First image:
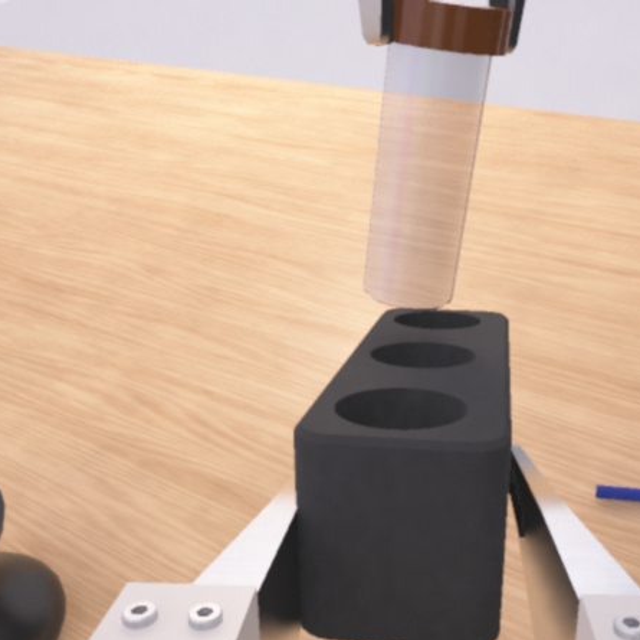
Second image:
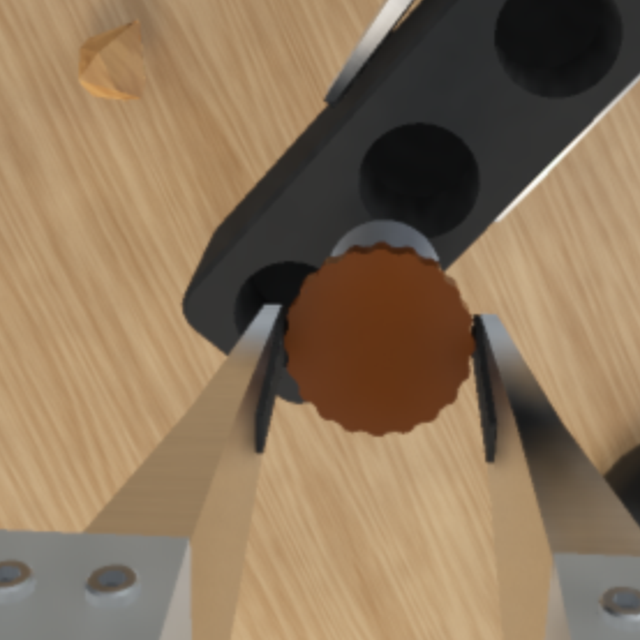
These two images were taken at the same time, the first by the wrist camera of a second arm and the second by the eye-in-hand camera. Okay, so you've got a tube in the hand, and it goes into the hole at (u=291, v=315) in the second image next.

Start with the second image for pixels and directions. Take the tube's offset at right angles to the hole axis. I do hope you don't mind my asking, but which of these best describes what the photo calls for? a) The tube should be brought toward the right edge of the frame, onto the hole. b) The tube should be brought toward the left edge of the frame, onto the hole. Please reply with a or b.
b
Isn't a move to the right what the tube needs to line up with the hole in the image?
No
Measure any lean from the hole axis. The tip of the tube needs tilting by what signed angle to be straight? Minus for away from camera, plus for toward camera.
+12°
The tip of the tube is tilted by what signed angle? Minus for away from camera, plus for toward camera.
-12°
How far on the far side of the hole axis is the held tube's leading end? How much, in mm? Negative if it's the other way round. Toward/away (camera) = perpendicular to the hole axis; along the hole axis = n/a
-16.8
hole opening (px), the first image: (437, 319)
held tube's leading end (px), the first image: (407, 294)
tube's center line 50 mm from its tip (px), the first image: (435, 81)
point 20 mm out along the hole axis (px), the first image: (439, 248)
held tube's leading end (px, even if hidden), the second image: (383, 276)
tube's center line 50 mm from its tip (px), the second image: (380, 323)
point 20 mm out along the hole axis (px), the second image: (282, 355)
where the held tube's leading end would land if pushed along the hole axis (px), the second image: (385, 256)
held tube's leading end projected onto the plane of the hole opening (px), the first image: (406, 337)
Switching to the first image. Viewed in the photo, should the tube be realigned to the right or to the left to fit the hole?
Right
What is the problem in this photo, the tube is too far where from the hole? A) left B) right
A
